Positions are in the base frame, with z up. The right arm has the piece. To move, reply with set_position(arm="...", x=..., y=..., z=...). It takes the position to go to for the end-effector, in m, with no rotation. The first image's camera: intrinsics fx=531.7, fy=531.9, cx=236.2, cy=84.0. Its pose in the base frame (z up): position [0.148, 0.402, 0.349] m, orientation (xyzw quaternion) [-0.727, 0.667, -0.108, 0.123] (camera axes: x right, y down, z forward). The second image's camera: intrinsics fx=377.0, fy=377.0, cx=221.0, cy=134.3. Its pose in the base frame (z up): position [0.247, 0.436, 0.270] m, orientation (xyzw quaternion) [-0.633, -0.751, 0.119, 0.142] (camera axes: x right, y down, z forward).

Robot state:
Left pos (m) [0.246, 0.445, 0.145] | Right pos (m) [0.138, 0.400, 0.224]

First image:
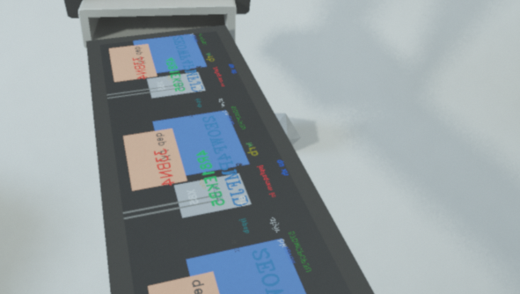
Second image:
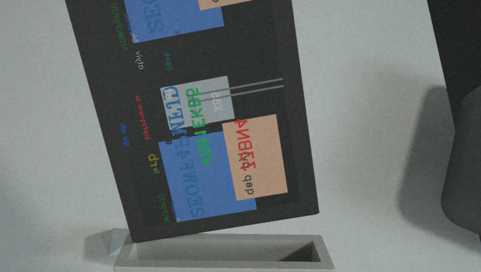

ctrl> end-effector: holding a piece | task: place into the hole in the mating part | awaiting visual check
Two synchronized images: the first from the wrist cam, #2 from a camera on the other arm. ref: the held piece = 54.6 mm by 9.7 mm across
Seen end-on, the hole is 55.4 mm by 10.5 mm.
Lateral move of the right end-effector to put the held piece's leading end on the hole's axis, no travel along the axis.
set_position(arm="right", x=0.140, y=0.400, z=0.226)
